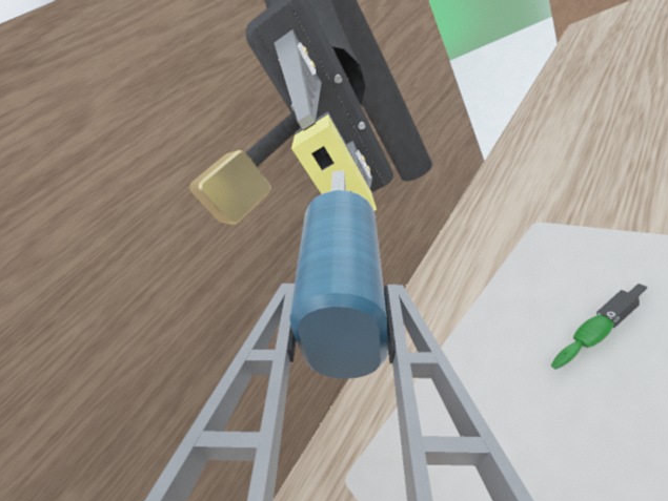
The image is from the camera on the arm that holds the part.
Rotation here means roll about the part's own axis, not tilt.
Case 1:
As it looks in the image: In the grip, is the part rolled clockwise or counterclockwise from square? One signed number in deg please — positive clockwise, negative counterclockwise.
-6.6

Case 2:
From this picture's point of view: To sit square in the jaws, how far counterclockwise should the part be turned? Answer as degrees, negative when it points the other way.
-6.6

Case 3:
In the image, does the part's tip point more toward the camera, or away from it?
Away
